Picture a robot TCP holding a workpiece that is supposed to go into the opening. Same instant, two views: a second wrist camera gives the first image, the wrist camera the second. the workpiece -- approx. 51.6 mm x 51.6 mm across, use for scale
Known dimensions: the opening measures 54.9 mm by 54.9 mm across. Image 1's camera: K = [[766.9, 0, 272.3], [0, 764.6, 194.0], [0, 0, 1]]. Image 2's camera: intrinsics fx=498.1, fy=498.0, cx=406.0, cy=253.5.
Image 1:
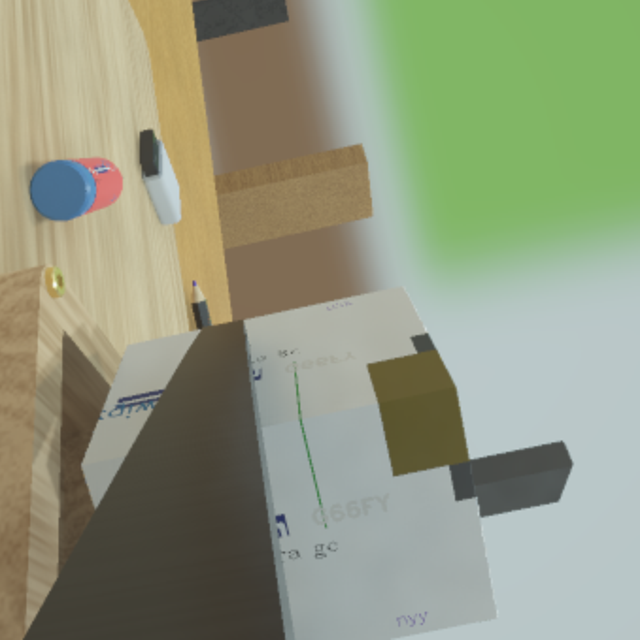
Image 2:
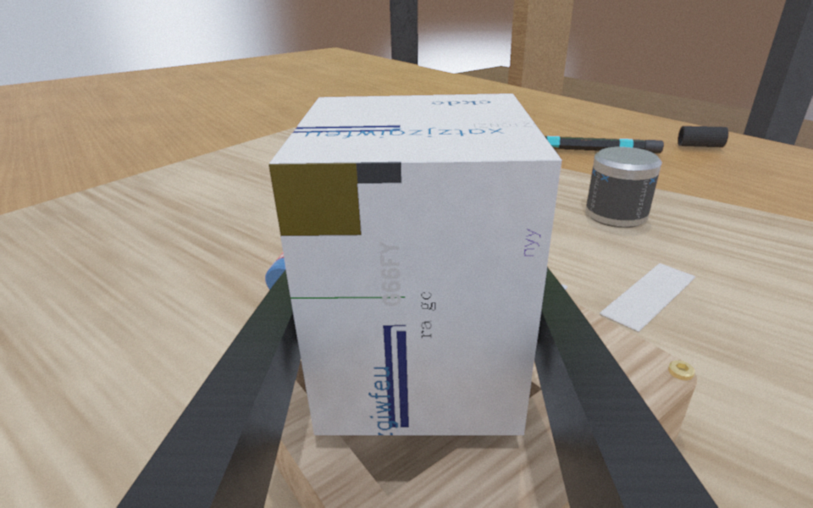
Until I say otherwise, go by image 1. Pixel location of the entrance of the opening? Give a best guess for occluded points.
(106, 490)
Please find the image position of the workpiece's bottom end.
(137, 497)
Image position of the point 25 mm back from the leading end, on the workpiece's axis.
(246, 474)
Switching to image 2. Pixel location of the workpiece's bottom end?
(418, 363)
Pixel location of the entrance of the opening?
(409, 378)
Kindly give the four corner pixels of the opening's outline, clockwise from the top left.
(285, 367), (423, 302), (542, 389), (387, 496)
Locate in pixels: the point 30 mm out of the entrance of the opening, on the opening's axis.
(407, 295)
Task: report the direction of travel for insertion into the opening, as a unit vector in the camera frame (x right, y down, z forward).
[0.02, 0.87, 0.50]
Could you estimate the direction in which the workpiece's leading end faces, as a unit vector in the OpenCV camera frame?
[0.02, 0.87, 0.50]
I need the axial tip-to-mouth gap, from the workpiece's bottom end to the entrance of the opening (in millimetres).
6.9
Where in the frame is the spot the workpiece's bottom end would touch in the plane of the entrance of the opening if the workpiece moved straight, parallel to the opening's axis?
(418, 380)
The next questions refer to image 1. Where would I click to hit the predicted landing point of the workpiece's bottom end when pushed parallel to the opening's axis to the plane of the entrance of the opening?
(108, 503)
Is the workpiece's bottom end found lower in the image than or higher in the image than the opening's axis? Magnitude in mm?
2.8 mm lower
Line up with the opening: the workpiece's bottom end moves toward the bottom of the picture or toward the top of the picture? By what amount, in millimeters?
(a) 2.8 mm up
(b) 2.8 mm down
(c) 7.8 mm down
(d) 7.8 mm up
a
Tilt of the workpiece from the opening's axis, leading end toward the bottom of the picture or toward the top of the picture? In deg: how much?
0.0°
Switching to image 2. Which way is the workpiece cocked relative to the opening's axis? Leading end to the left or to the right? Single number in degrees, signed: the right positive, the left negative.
0.0
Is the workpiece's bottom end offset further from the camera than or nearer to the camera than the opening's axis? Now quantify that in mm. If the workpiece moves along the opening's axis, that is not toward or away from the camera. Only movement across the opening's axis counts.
1.2 mm nearer
